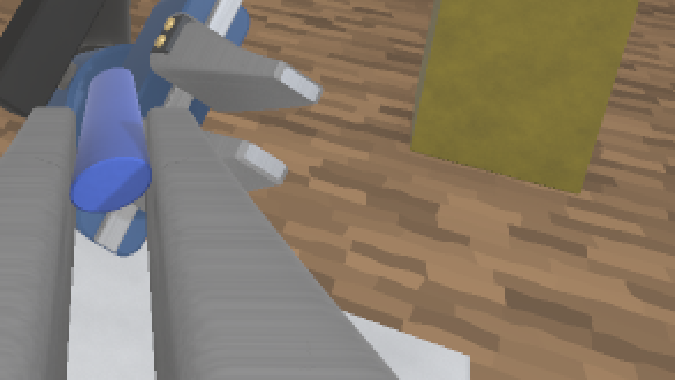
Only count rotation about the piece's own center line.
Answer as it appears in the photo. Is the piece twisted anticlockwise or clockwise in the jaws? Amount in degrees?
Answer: 20 deg anticlockwise
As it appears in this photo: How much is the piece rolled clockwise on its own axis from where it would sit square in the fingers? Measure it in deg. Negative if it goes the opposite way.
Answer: -20
